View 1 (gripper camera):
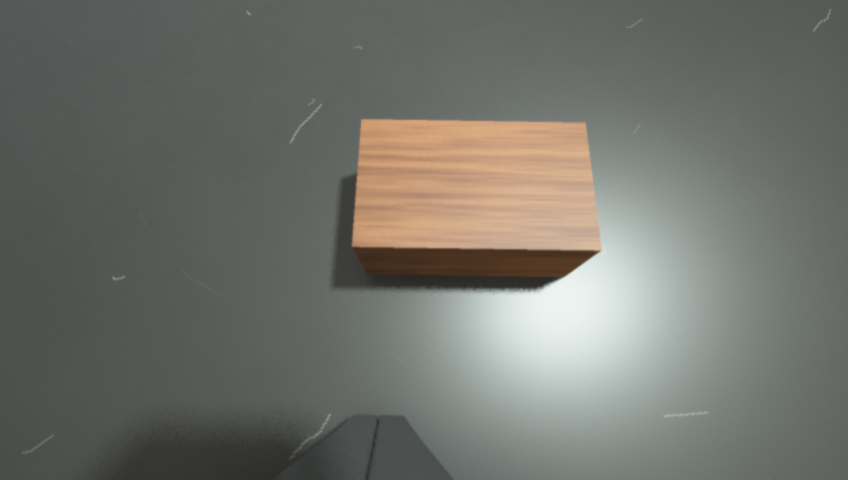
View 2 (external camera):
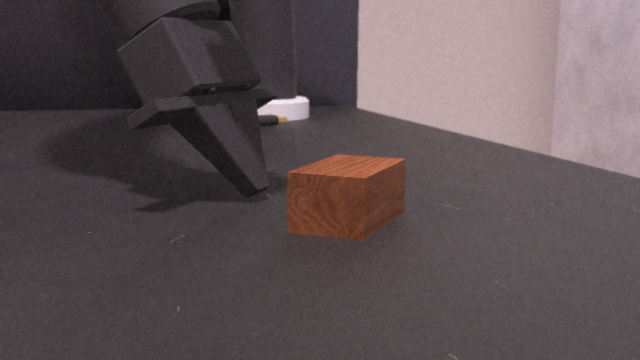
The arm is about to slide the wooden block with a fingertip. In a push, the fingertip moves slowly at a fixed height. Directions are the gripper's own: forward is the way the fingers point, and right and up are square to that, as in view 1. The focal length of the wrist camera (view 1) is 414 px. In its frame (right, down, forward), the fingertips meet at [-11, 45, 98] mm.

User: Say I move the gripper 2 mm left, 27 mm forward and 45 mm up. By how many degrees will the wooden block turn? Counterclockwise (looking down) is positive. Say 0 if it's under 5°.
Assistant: -24

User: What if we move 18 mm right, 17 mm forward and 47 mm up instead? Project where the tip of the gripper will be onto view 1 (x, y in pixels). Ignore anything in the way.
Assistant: [455, 223]
